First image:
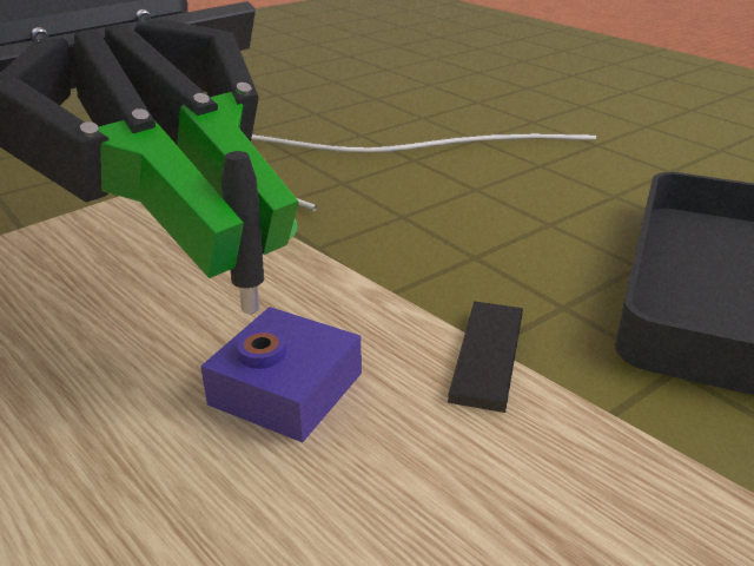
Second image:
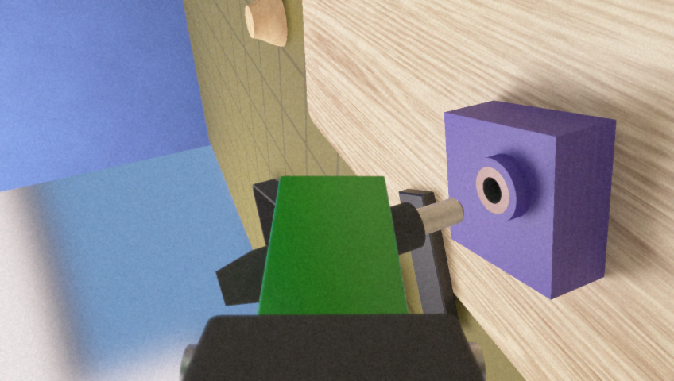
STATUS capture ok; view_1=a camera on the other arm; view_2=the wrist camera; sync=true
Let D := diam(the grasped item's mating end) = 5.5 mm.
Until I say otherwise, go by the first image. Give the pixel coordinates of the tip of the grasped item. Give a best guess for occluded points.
(250, 310)
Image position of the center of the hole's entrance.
(261, 343)
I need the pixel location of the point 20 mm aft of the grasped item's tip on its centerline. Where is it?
(245, 252)
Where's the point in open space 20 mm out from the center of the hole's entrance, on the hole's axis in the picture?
(255, 288)
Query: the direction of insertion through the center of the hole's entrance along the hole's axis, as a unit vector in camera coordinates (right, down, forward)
[0.00, 0.84, 0.53]
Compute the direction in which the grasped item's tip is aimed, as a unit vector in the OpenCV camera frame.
[-0.02, 0.85, 0.53]
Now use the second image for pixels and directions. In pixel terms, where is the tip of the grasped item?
(458, 209)
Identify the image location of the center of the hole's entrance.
(492, 190)
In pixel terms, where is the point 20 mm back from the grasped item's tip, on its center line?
(372, 238)
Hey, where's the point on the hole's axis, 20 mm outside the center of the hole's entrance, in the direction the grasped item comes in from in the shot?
(413, 215)
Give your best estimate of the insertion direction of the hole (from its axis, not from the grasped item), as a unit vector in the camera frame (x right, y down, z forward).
[0.91, -0.25, 0.32]
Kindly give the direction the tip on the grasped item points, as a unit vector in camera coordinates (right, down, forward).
[0.92, -0.27, 0.30]
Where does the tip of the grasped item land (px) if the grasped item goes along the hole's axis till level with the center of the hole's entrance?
(501, 195)
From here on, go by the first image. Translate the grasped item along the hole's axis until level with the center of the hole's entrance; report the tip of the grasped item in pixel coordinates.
(254, 340)
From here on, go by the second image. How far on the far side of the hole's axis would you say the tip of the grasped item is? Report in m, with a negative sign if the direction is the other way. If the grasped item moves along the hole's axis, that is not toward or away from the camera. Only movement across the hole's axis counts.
-0.0024
